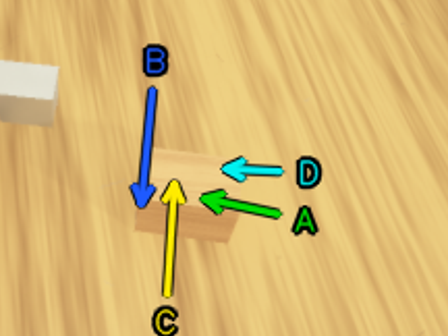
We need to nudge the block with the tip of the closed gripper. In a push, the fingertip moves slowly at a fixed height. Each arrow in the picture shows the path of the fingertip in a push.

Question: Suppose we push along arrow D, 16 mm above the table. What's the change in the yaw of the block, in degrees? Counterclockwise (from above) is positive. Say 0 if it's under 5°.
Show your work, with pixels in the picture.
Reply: The push goes from (279, 171) to (225, 168).
In the picture, it goes mostly left.
The center of mass is at (186, 195). Projected to the push's height, it's at (187, 191).
The push's line passes above the center of mass.
Pushing left, above the center of mass, turns it counterclockwise.
Answer: 8
